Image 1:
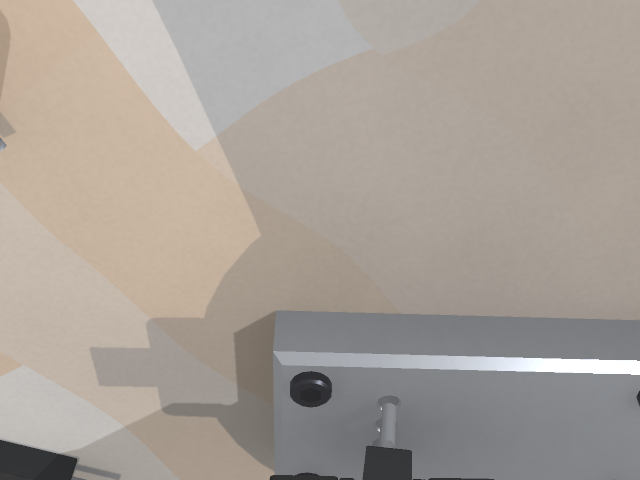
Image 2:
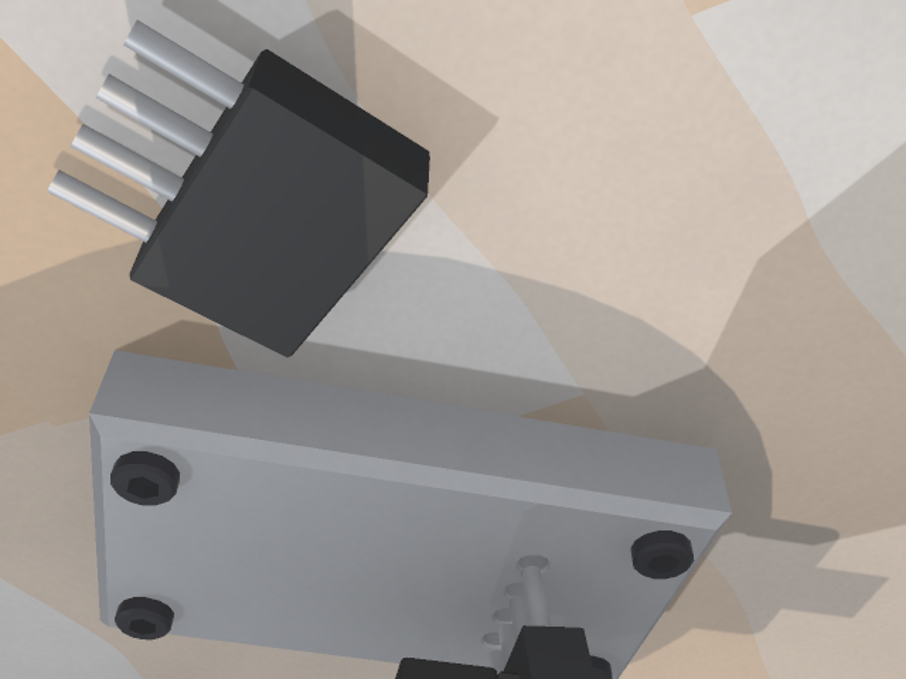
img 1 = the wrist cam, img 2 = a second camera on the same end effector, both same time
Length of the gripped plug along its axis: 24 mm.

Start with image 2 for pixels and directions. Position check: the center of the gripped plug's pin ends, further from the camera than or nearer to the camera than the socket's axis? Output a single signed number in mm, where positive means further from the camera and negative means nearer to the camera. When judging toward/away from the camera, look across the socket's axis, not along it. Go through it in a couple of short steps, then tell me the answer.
Image 2: leading end at [512, 615], socket at [514, 604]
Image 1: leading end at [384, 436], socket at [384, 435]
Let g be the gap along the axis, d the offset away from image 2's camera, and s the offset to the right in image 2
s ≈ -0.2 mm
In image 2 it looks 1.1 mm out along the axis: 0.85 g + 0.53 d = 1.1
In image 1 it looks 0.2 mm out along the axis: 0.81 g - 0.58 d + 0.08 s = 0.2
Solving: g = 0.8 mm, d = 0.8 mm
=> +0.8

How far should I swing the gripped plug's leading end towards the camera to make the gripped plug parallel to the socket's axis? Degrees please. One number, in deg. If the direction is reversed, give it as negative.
+2

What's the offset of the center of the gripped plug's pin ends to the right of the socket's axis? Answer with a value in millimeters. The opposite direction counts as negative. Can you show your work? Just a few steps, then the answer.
Leading end at [512, 615], socket at [514, 604]
Gap along the axis ≈ 0.8 mm
Pushed straight in, it lands at [512, 608]
Its miss has a component of 1.7 px to the left
Scale that way ≈ 9.25 px/mm
Offset = 1.7 / 9.25 = 0.2 mm
=> -0.2

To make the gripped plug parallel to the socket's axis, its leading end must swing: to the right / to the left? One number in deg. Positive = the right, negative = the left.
+7
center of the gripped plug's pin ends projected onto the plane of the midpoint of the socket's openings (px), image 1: [384, 431]
